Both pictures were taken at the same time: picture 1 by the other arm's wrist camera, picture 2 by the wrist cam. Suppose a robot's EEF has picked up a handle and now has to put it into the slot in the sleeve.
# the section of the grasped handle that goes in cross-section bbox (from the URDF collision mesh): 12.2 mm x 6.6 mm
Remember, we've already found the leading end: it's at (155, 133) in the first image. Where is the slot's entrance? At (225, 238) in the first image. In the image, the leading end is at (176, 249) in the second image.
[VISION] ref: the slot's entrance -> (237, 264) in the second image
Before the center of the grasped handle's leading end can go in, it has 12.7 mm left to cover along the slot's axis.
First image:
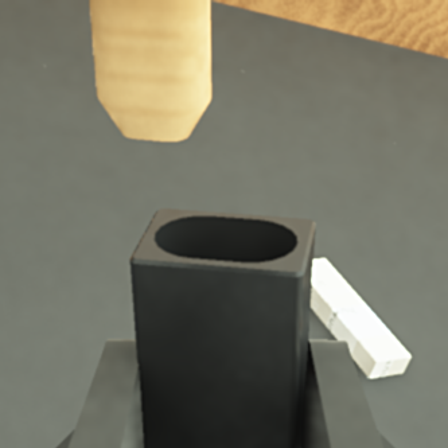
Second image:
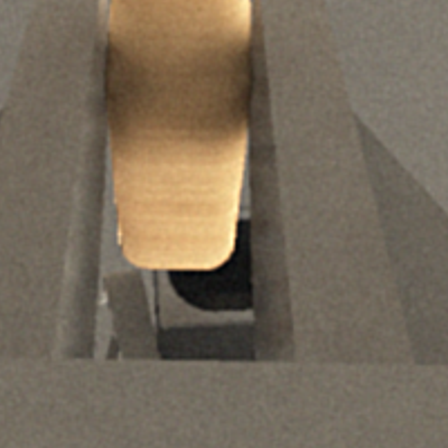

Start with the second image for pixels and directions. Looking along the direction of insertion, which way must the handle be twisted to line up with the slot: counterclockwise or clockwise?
counterclockwise

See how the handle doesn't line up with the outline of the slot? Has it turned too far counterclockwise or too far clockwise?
clockwise

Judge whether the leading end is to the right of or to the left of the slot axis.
left

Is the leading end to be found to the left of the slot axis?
yes

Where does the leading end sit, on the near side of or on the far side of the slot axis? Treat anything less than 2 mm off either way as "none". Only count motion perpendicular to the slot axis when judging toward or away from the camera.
near side

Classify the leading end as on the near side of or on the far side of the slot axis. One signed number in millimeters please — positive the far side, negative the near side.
-3
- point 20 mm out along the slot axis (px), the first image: (225, 63)
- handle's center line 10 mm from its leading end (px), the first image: (151, 37)
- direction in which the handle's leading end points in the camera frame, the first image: [0.01, 0.80, 0.60]
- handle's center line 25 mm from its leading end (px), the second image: (177, 174)
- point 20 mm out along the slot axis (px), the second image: (245, 212)
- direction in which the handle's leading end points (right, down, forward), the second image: [0.01, 0.41, 0.91]
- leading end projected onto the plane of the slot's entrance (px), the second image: (175, 280)
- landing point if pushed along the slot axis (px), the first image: (160, 239)

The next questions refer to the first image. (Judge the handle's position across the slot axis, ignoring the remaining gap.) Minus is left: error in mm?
-8 mm
